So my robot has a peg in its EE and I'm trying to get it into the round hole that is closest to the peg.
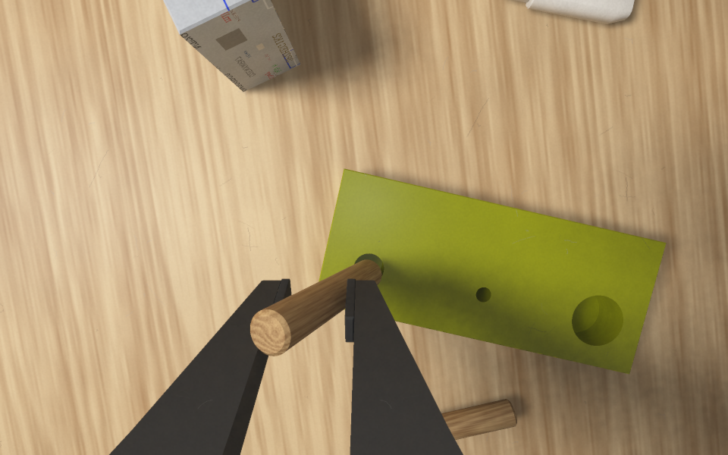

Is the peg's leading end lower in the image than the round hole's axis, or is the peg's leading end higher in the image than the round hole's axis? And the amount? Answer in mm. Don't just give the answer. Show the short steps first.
Leading end at (368, 273), round hole at (368, 268)
Gap along the axis ≈ 3.6 mm
Pushed straight in, it lands at (368, 271)
Its miss has a component of 3.2 px down in the image
Scale that way ≈ 2.66 px/mm
Offset = 3.2 / 2.66 = 1.2 mm
So: 1.2 mm lower

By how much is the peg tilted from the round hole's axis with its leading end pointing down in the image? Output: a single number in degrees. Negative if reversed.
-3

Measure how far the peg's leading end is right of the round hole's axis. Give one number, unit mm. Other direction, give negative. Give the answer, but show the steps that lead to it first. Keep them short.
Leading end at (368, 273), round hole at (368, 268)
Gap along the axis ≈ 3.6 mm
Pushed straight in, it lands at (368, 271)
Its miss has a component of 0.1 px left
Scale that way ≈ 2.68 px/mm
Offset = 0.1 / 2.68 = 0.0 mm
So: 0.0

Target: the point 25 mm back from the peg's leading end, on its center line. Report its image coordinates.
(339, 291)

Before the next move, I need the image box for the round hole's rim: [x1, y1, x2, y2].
[353, 253, 383, 283]

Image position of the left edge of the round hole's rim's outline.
(353, 268)

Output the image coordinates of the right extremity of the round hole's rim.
(383, 268)

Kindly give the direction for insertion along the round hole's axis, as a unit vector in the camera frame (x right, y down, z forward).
[0.00, -0.06, 1.00]

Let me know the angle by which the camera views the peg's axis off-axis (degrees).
24

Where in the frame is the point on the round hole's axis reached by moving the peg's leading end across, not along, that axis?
(368, 270)
